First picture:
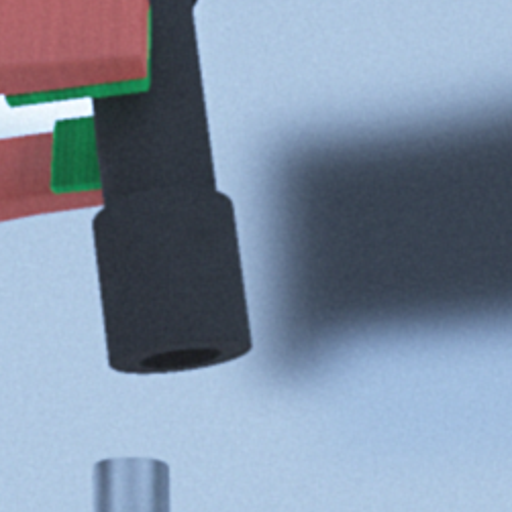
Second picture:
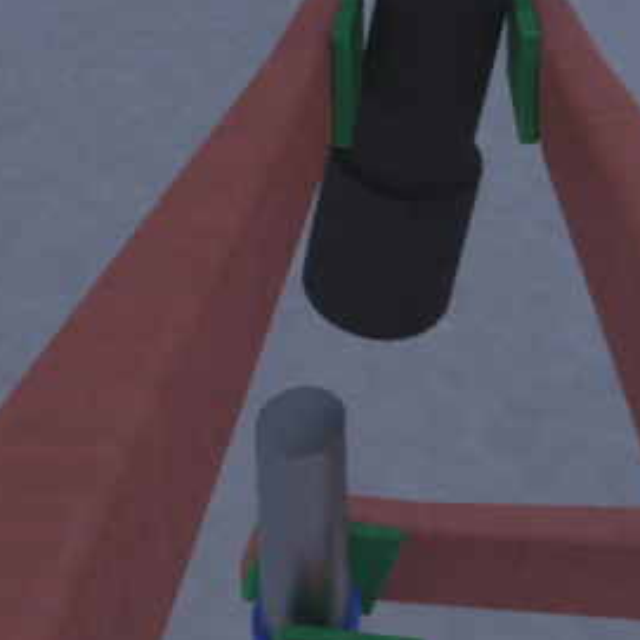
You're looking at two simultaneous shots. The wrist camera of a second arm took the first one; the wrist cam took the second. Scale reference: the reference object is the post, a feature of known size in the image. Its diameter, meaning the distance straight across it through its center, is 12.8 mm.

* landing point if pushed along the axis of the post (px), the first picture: (181, 446)
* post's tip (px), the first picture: (131, 467)

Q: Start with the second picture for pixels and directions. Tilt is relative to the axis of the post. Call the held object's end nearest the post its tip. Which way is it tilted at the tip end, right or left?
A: left

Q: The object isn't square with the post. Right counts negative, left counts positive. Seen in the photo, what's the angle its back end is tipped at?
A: -11°
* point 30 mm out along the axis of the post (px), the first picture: (132, 303)
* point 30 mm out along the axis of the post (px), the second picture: (295, 228)
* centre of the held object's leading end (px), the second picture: (376, 282)
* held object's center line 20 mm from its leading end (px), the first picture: (164, 235)

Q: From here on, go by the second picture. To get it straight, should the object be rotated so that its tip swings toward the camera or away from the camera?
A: Toward the camera

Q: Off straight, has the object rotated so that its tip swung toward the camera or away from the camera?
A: Away from the camera
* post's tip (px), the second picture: (300, 420)
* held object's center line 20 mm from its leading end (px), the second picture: (403, 168)

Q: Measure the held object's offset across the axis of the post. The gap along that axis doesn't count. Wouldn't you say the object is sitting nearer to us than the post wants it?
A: No

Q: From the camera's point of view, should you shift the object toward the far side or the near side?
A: The near side
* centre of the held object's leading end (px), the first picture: (180, 358)
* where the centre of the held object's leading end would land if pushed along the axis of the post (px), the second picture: (377, 366)

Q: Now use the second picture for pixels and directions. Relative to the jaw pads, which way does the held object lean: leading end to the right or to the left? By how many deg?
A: 12 deg left

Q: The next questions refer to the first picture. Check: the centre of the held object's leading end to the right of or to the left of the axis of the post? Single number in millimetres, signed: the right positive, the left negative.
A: 7.9

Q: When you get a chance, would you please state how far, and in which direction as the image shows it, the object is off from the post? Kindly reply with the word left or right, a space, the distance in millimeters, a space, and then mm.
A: right 7.9 mm
